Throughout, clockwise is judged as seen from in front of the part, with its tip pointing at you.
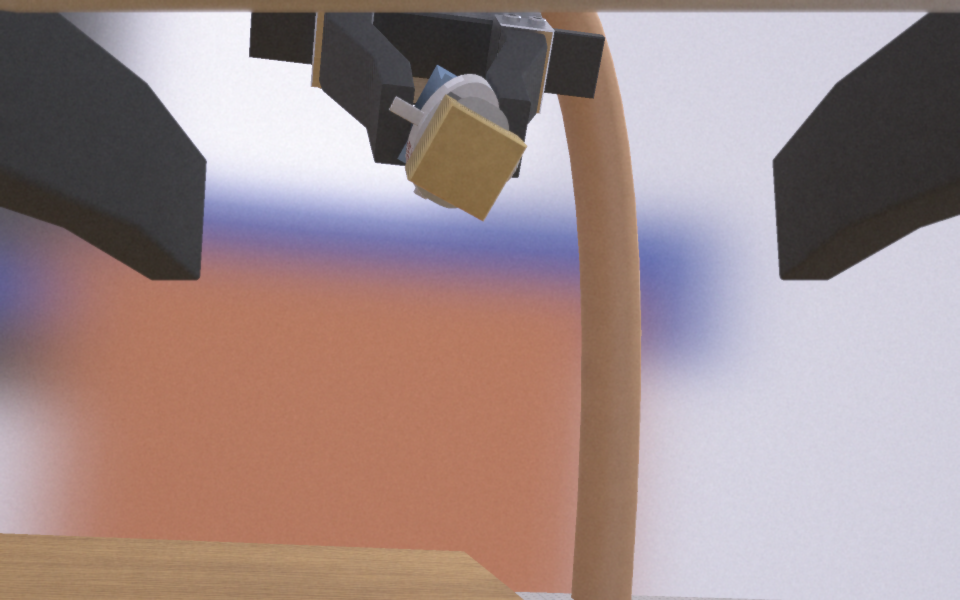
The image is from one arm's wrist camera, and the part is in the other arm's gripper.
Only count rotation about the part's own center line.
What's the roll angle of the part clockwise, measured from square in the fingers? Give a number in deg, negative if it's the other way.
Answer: 23
